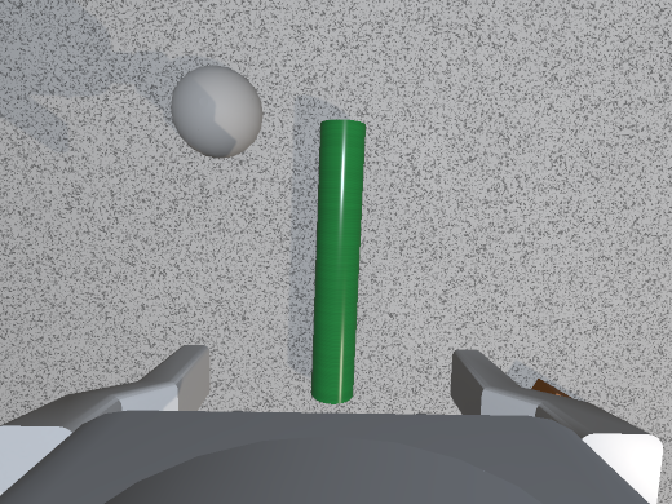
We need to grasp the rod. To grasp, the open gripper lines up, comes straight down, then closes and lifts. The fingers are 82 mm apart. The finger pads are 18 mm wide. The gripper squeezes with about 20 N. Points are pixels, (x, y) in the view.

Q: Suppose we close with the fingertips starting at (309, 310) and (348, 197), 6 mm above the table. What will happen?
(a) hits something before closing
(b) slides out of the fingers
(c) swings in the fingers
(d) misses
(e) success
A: a
